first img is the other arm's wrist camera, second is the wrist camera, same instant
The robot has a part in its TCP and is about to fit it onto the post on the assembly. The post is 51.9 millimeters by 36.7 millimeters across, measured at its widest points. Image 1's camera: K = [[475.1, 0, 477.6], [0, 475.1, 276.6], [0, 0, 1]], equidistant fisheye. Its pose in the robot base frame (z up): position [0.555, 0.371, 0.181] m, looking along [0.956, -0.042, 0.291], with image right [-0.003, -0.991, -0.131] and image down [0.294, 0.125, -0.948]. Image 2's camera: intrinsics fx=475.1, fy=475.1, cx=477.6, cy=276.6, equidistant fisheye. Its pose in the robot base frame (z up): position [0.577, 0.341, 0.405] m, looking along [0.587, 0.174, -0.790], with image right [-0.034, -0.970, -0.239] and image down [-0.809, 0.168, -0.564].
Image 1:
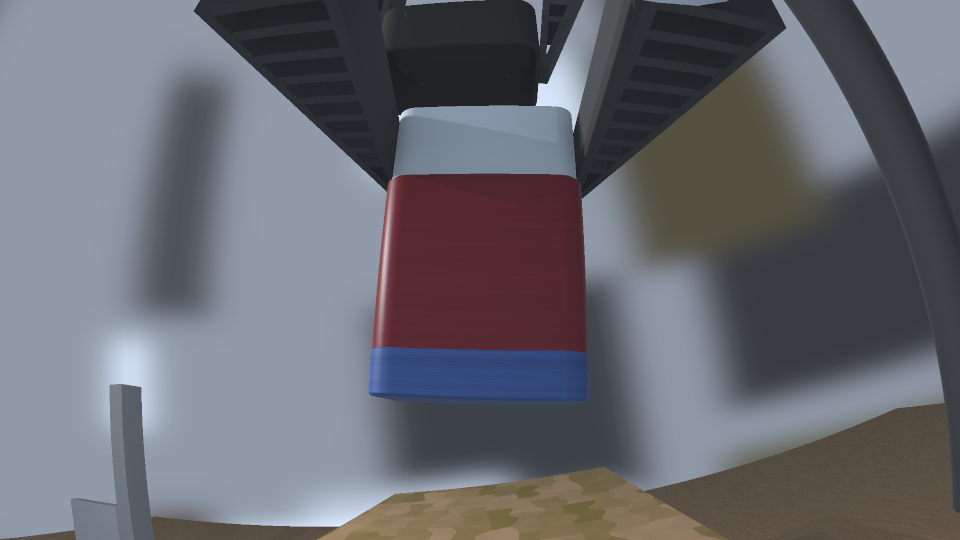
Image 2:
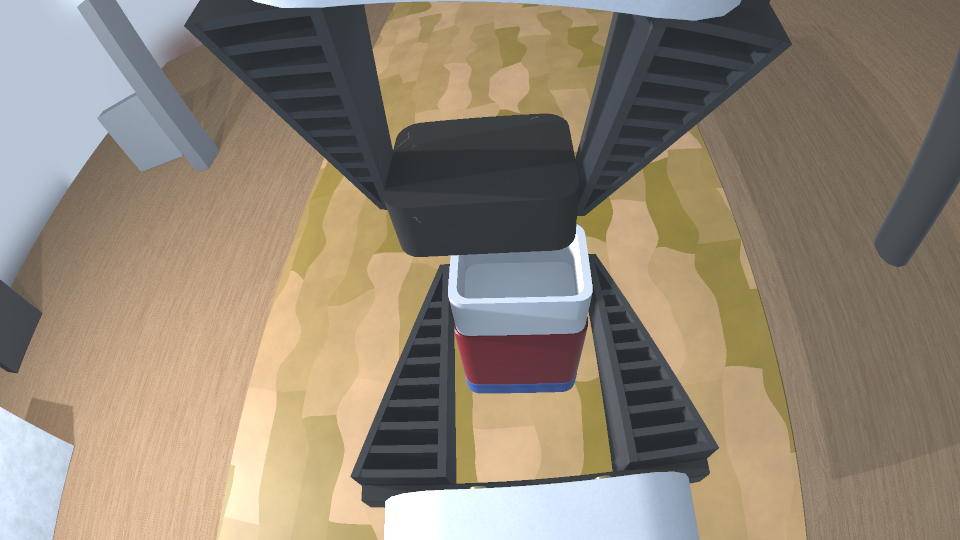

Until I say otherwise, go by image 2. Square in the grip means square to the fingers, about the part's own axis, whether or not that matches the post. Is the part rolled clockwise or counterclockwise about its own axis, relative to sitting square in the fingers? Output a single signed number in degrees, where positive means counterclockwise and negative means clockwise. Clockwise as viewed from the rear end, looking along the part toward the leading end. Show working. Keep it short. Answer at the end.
Across its leading end, its midline runs from (405, 212) to (571, 202)
Square in the fingers, that would run from (405, 212) to (571, 202)
So it's rolled about 0°
Final answer: 0
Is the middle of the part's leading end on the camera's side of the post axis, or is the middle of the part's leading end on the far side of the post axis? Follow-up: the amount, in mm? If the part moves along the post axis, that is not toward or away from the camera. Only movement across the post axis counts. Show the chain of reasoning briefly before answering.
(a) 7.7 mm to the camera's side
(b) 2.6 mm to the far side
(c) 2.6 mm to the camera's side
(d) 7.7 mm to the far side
Image 2: leading end at (487, 206), post at (519, 260)
Image 1: leading end at (460, 82), post at (487, 140)
Let g be the gap along the axis, d the offset away from image 2's camera, and s the offset to the right in image 2
s ≈ -10.1 mm
In image 2 it looks 18.1 mm out along the axis: 0.61 g + 0.79 d + 0.04 s = 18.1
In image 1 it looks 20.9 mm out along the axis: 0.83 g - 0.55 d + 0.01 s = 20.9
Solving: g = 27.0 mm, d = 2.6 mm
Final answer: b
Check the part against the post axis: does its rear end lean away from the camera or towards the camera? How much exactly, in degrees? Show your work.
Leading end at (487, 206)
20 mm back along its center line: (480, 160)
If it were straight, that would be at (483, 160)
The difference has a component of 0.3 px away from the camera
At about 2.12 px/mm, that's 0.3 / 2.12 = 0.1 mm
Its rear end leans asin(0.1 / 20) = 0° that way
Final answer: 0 degrees
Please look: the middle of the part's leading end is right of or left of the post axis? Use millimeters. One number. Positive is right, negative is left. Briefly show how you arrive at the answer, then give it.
Leading end at (487, 206), post at (519, 260)
Gap along the axis ≈ 27.0 mm
Pushed straight on, it lands at (492, 257)
Its miss has a component of 27.0 px left
Scale that way ≈ 2.68 px/mm
Offset = 27.0 / 2.68 = 10.1 mm
Final answer: -10.1
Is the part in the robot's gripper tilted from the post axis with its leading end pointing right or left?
right
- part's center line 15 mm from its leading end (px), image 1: (461, 53)
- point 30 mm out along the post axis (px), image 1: (488, 71)
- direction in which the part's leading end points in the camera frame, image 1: [0.00, 0.95, -0.30]
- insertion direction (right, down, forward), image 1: [-0.03, 0.96, -0.29]
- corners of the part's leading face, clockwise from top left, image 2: (412, 172), (565, 163), (578, 250), (397, 259)
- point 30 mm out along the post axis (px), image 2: (518, 204)
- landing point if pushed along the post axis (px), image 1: (456, 144)
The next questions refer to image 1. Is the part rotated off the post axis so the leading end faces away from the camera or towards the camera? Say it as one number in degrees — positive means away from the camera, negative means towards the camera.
-1
